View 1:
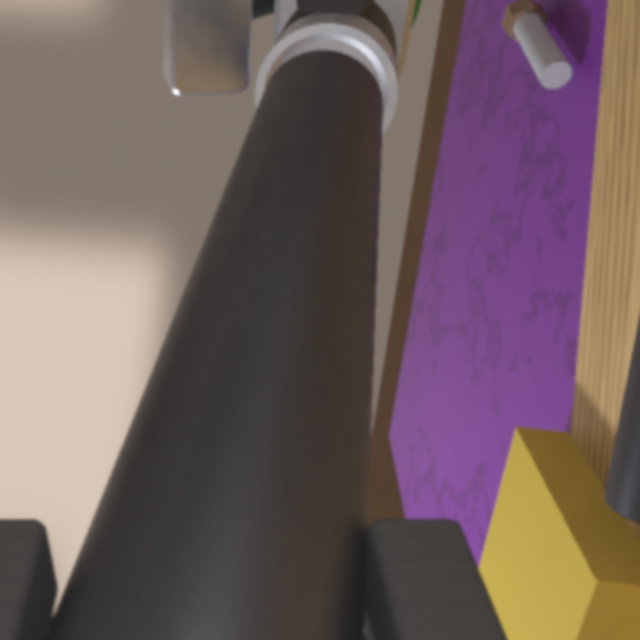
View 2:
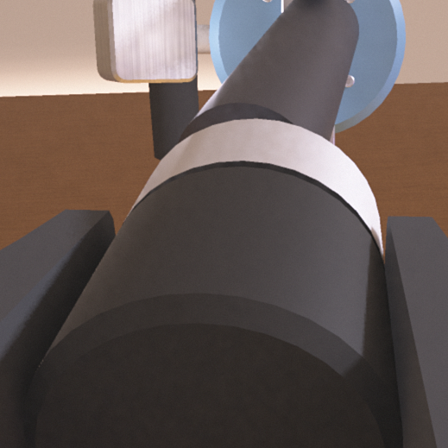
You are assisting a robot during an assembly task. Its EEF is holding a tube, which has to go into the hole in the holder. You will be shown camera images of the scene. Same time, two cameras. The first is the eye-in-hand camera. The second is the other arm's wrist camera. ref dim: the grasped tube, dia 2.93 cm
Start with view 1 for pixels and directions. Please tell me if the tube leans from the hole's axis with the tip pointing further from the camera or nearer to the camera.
Nearer

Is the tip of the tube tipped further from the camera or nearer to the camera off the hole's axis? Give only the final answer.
Nearer

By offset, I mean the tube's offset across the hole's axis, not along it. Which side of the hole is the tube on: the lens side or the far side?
the lens side

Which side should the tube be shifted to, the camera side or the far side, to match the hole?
The far side, 6 mm.
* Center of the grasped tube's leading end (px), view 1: (321,109)
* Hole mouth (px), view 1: (324,97)
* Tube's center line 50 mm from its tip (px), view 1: (296,225)
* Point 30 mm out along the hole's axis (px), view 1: (313,136)
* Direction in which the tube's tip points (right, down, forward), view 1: [0.23, -0.62, 0.75]
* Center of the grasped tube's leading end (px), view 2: (245,172)
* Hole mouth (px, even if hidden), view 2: (260,232)
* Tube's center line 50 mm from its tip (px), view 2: (284,98)
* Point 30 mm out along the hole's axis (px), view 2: (274,162)
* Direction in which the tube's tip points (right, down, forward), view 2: [-0.11, 0.45, -0.89]
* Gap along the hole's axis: 26 mm
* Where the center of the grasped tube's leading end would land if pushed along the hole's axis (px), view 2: (226,236)
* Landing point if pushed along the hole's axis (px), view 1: (329,77)

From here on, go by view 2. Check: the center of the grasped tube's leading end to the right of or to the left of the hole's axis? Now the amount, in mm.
Left, 5 mm

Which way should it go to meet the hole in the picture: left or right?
Right
